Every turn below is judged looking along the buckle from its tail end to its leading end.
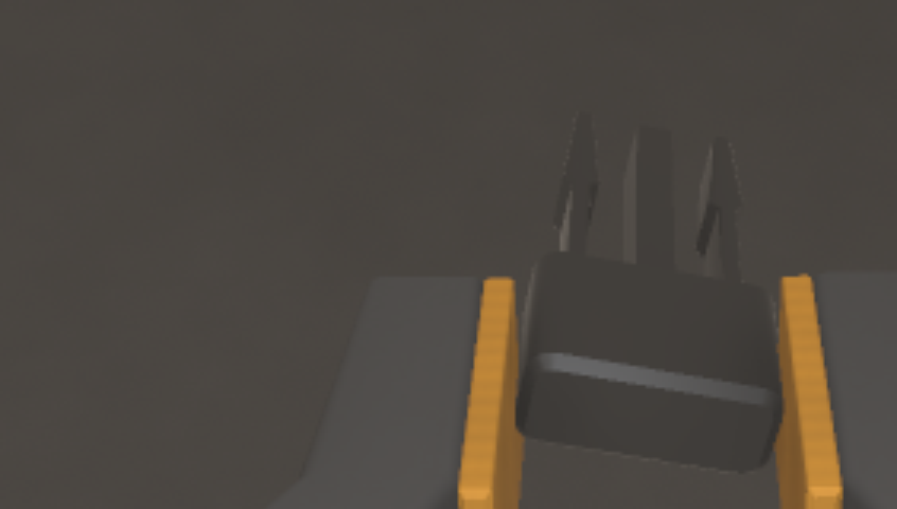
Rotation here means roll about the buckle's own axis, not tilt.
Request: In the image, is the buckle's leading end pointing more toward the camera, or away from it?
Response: Away
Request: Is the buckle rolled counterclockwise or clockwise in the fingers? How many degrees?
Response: Clockwise, 12.6°
